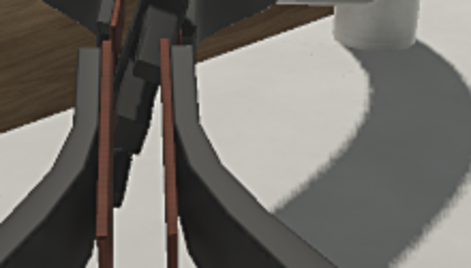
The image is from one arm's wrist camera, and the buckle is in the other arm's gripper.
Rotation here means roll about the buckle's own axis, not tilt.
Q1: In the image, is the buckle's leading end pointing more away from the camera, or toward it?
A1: toward
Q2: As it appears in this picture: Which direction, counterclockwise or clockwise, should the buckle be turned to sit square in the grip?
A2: counterclockwise
